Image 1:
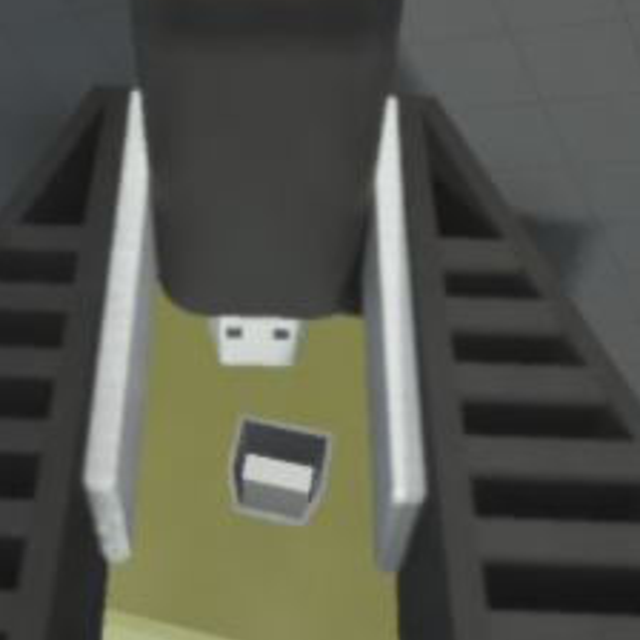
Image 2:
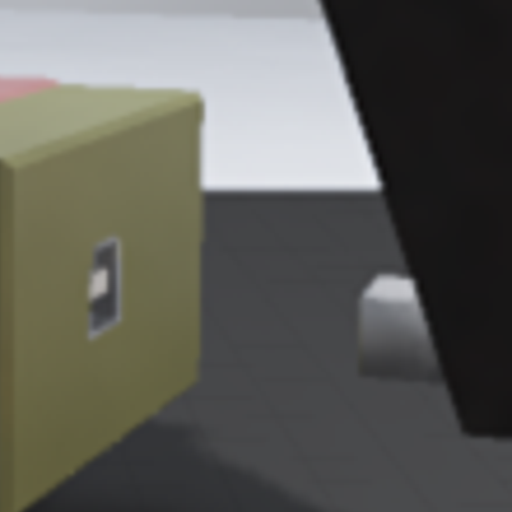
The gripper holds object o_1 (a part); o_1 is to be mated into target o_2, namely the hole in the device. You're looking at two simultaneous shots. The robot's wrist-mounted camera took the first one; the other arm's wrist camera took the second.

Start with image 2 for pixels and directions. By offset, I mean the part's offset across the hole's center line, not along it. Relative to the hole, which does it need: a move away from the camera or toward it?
toward
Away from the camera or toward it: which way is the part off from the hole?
away
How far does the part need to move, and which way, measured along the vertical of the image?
1.8 mm toward the top
